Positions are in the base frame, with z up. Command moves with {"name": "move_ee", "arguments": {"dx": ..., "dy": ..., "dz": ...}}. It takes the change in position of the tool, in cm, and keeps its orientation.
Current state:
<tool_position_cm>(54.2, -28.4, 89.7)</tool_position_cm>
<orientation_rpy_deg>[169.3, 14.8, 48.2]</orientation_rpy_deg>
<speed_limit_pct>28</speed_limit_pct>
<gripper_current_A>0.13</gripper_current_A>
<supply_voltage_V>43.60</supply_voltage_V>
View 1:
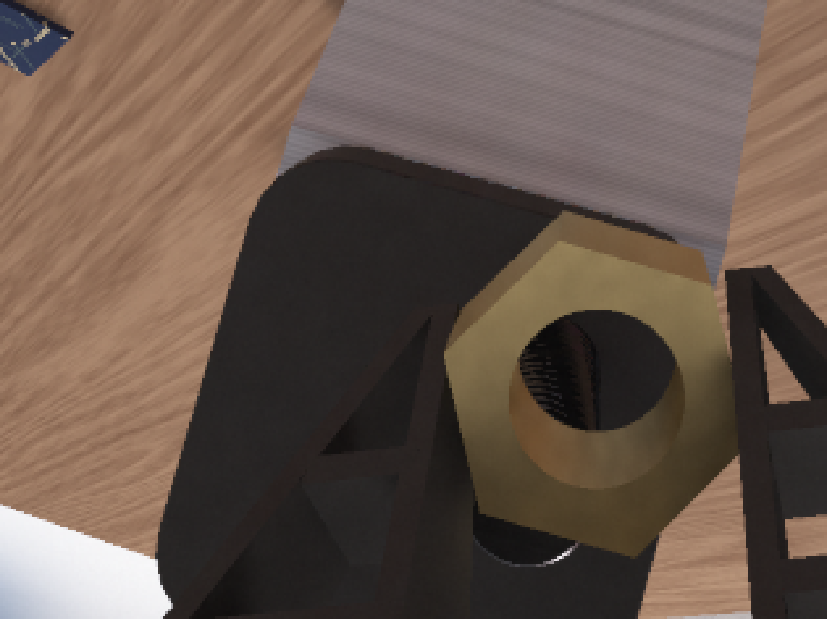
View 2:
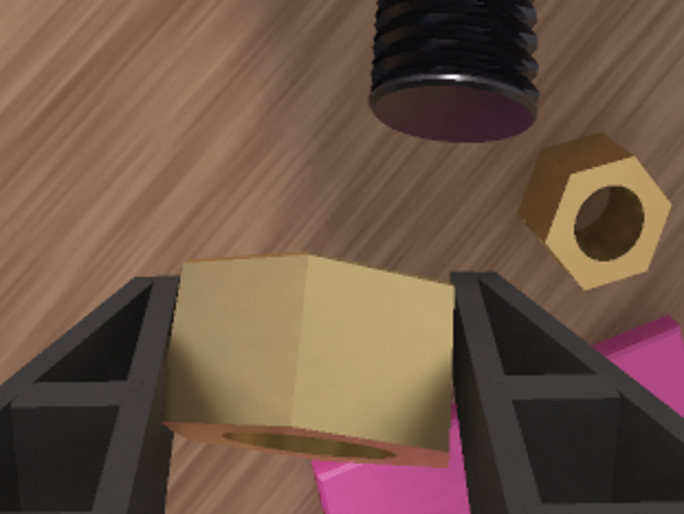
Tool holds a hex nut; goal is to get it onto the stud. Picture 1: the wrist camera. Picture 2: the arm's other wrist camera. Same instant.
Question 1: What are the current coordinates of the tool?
(54.2, -28.4, 89.7)
